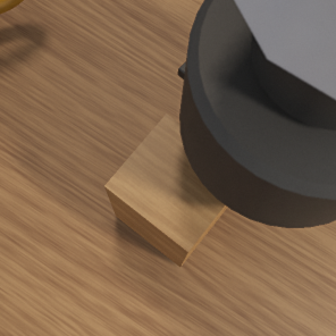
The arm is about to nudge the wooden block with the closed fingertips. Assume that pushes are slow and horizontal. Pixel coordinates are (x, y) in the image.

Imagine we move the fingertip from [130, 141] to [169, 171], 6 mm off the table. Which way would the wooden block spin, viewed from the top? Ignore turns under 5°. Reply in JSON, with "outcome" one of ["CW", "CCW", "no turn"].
{"outcome": "CW"}

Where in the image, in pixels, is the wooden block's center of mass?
[174, 198]

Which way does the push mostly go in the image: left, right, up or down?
right
